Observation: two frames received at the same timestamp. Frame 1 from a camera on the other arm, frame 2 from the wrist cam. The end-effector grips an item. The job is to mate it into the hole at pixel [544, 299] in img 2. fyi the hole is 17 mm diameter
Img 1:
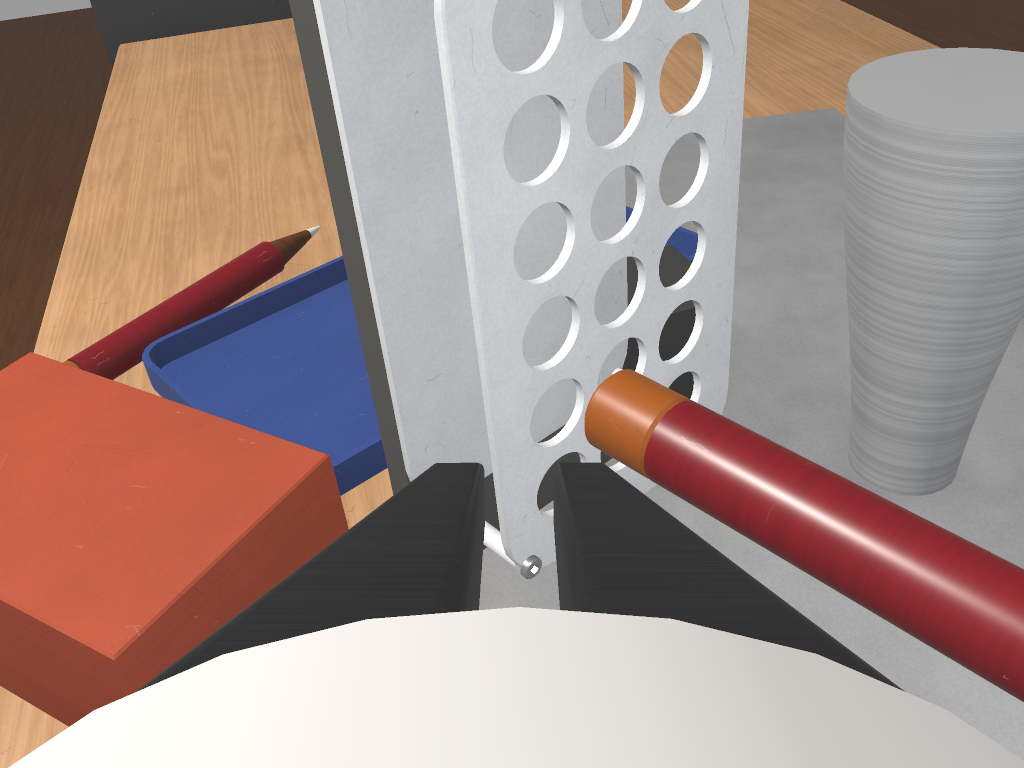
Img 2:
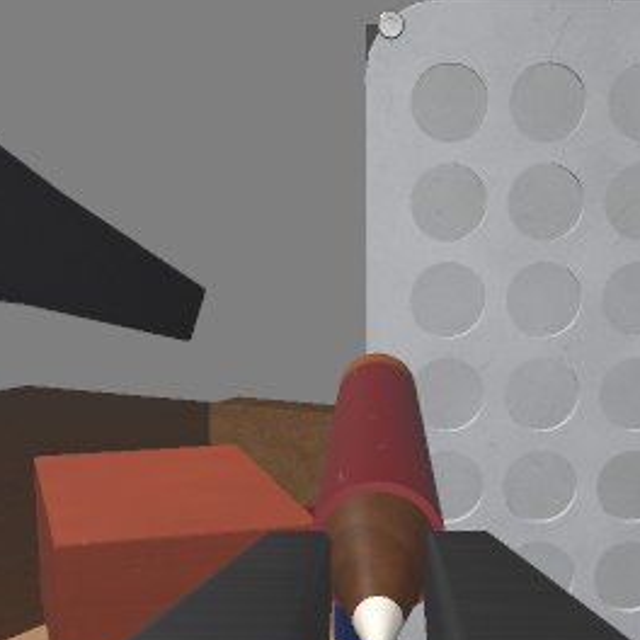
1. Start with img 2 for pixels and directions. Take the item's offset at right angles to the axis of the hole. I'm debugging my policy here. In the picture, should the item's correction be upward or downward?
Upward
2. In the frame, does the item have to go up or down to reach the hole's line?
It has to go up in the frame.
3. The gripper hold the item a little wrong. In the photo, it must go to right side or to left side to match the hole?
Right side
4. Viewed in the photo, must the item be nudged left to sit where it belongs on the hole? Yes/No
No
